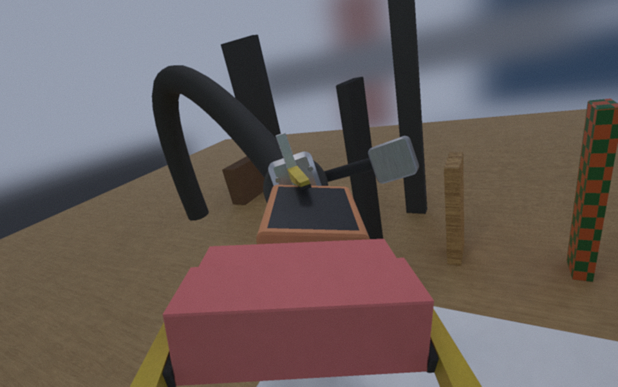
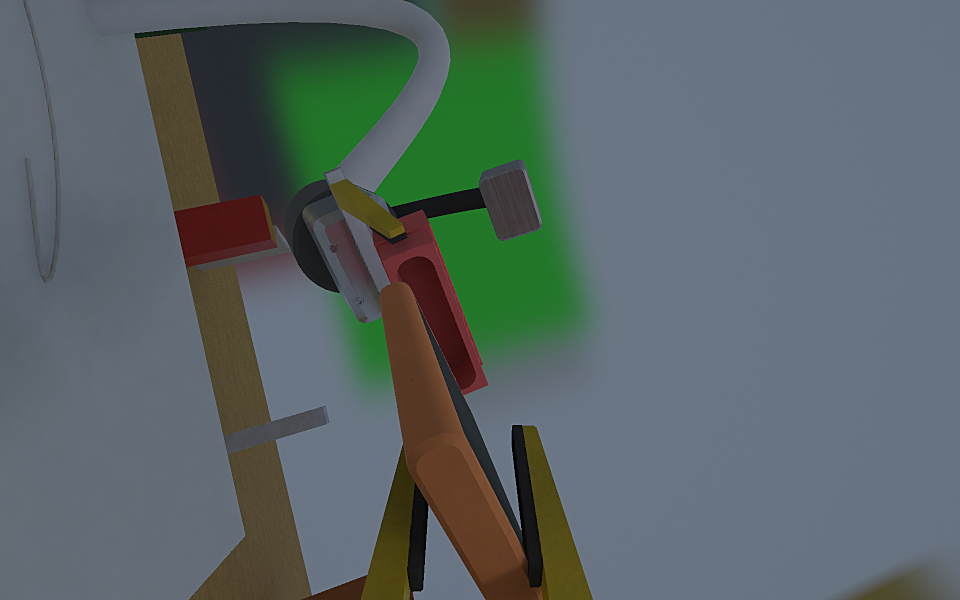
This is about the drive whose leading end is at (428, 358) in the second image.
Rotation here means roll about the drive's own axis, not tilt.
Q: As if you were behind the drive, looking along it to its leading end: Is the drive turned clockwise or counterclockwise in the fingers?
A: counterclockwise
